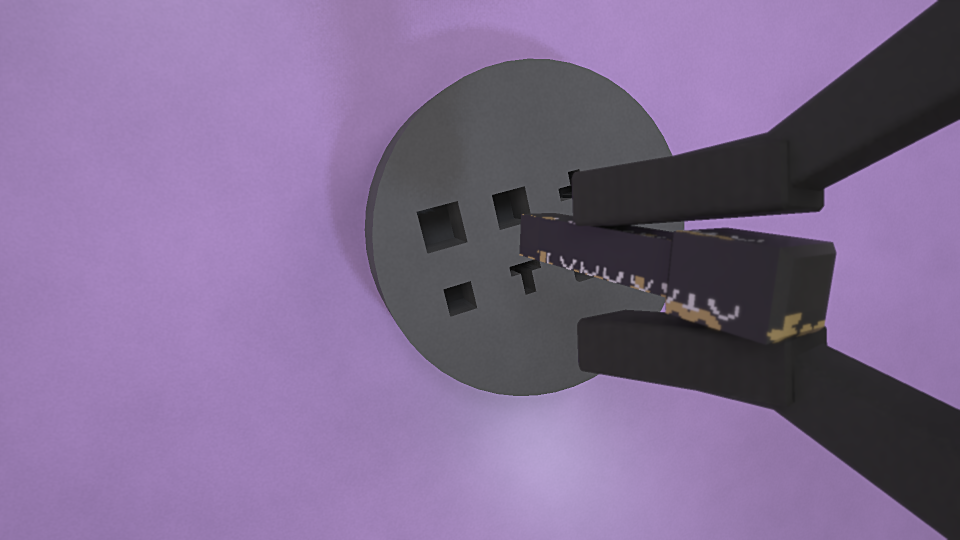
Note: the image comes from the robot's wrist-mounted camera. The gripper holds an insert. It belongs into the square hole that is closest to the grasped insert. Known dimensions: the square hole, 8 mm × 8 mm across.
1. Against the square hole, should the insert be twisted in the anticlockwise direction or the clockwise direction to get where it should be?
anticlockwise
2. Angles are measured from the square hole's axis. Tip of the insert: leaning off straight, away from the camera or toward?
Toward
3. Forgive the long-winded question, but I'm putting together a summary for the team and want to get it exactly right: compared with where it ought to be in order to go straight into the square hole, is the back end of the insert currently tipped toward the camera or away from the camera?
Away
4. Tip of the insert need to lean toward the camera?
No
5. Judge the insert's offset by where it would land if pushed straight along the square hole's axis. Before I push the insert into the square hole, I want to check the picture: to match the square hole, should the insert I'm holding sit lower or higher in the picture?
higher
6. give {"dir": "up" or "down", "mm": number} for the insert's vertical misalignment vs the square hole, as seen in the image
{"dir": "down", "mm": 4.3}
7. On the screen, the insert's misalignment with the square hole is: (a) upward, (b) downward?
(b) downward
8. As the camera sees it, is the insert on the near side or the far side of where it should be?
the near side
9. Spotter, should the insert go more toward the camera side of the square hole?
No
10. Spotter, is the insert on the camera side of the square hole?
Yes
